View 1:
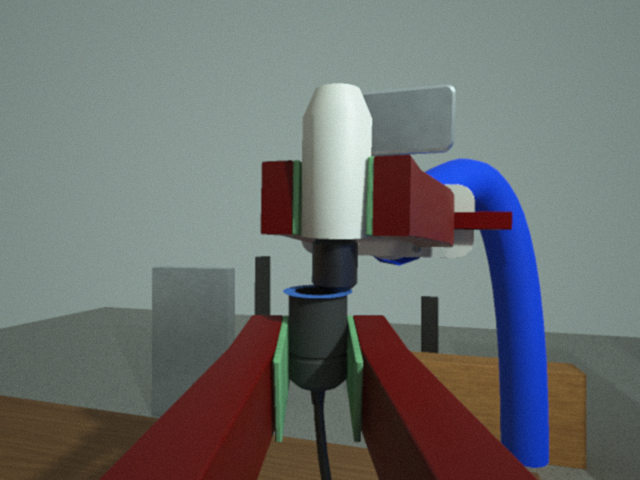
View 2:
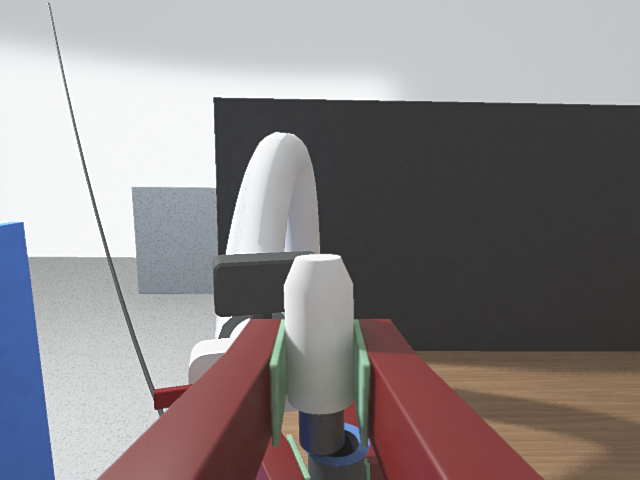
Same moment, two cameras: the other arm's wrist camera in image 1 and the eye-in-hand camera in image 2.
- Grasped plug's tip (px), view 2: (321, 446)
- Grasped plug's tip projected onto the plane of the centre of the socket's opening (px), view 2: (321, 447)
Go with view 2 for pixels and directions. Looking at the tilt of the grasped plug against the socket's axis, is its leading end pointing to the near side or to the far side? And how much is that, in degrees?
Near side, 1°
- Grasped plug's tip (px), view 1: (334, 289)
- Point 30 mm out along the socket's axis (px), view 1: (317, 174)
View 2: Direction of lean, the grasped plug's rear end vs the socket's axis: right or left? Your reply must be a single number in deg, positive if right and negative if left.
-1
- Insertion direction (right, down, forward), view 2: [0.00, 0.99, 0.12]
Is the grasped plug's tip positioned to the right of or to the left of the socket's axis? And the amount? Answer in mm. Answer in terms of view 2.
Left, 4 mm
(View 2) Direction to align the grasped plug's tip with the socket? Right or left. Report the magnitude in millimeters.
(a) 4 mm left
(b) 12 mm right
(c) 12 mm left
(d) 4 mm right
d
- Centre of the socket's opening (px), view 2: (336, 442)
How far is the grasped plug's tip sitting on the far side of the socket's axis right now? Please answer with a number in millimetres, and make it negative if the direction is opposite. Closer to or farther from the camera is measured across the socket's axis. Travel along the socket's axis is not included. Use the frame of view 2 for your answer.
-2
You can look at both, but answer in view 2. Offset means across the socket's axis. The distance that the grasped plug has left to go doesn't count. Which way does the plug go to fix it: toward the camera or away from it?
Away from the camera, 2 mm.
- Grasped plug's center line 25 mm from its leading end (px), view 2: (320, 355)
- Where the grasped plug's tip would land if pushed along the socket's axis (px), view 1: (334, 290)
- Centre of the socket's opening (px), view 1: (317, 290)
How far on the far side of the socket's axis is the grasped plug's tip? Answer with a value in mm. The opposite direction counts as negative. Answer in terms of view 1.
1
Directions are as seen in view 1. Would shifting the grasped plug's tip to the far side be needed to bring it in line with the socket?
No
